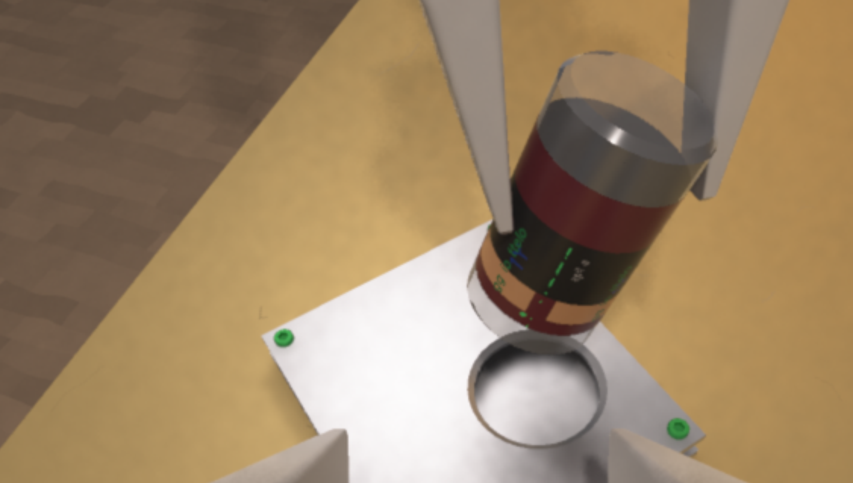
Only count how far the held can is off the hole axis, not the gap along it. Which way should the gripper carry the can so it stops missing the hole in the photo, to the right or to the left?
It should carry it to the right.
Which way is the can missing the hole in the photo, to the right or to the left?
It's missing it to the left.
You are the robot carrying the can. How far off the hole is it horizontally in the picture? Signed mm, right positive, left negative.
-3.2 mm
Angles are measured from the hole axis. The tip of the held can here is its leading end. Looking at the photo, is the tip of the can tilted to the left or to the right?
To the left.
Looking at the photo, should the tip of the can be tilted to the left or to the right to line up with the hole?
To the right.
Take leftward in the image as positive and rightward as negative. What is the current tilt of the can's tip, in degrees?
20°
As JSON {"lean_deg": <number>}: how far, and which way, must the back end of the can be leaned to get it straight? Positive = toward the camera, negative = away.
{"lean_deg": 7}
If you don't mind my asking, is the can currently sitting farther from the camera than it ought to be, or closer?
farther
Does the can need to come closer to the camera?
Yes.
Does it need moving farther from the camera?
No.
